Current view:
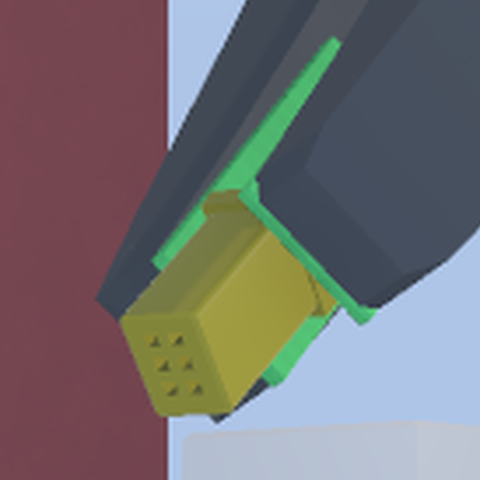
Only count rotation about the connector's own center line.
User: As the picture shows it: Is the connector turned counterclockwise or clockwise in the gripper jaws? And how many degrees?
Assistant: Clockwise, 27 degrees

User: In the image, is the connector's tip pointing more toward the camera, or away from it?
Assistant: Toward
